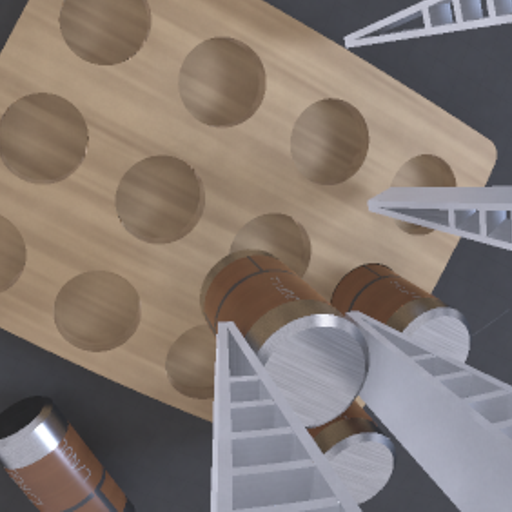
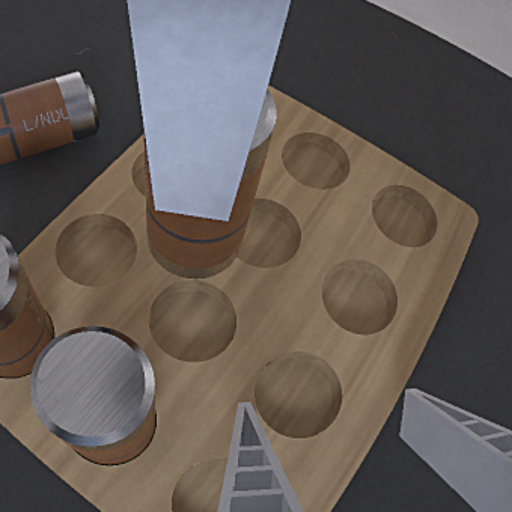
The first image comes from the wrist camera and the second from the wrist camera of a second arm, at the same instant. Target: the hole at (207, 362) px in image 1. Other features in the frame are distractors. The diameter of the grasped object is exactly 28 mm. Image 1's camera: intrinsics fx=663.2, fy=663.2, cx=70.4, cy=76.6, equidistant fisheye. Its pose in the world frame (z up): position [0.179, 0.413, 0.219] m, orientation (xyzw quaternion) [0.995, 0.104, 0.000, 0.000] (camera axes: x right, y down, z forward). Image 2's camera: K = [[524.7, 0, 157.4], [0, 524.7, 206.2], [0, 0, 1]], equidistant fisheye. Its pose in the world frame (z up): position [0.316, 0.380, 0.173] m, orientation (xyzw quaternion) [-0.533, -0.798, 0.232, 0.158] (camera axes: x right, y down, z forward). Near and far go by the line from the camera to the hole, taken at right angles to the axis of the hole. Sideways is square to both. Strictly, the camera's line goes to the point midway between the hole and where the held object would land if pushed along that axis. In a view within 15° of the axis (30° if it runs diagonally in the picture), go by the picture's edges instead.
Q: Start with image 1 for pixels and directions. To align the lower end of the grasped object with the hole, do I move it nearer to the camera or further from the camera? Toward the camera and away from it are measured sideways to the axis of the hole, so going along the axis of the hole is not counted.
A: further
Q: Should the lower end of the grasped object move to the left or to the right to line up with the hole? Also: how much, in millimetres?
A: 21.4 mm left
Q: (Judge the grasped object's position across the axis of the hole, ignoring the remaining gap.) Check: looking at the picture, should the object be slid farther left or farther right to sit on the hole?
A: Farther left
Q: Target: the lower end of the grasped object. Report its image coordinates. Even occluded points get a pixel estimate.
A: (245,293)
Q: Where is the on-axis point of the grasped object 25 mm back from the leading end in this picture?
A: (268,322)
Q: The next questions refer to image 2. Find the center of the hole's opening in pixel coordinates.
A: (95,248)
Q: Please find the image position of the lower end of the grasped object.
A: (193,239)
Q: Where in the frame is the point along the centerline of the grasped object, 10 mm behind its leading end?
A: (196,222)
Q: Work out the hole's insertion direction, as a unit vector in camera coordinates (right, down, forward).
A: [0.00, 0.54, 0.84]
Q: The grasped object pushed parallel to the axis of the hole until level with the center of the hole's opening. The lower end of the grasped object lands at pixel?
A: (189,276)
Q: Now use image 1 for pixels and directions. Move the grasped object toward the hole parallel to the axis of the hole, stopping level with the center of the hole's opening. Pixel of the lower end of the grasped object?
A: (225,268)
